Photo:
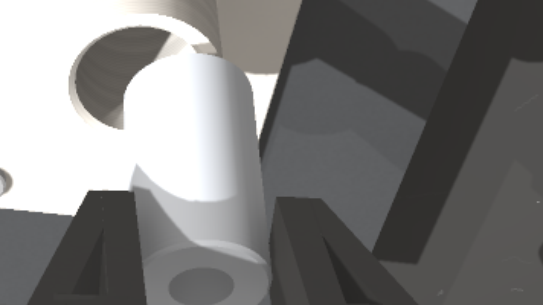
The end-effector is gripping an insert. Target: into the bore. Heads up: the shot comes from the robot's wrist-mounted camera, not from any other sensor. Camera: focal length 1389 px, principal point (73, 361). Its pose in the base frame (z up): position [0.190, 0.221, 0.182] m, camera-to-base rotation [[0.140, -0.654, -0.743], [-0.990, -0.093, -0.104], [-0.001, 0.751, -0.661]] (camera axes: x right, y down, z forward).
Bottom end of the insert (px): (188, 100)
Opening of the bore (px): (139, 85)
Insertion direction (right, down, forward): [0.00, -0.75, 0.66]
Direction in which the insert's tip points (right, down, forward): [-0.01, -0.84, 0.55]
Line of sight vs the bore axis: 37°
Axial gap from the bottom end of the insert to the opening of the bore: 3 mm
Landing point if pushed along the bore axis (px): (186, 86)

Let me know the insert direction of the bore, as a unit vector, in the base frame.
[0.00, 0.00, -1.00]

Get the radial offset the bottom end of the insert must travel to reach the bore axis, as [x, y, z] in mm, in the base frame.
[-0.6, 5.3, 0.0]

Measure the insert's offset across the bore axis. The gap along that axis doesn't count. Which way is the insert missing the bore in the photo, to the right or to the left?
It's missing it to the right.

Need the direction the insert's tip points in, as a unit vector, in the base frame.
[0.14, 0.03, -0.99]

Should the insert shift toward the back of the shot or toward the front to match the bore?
Toward the front

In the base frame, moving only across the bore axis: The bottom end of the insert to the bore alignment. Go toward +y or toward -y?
+y

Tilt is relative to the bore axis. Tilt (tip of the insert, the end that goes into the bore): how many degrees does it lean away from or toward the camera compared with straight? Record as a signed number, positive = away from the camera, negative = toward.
-8°

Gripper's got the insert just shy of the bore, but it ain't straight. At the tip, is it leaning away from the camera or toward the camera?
Toward
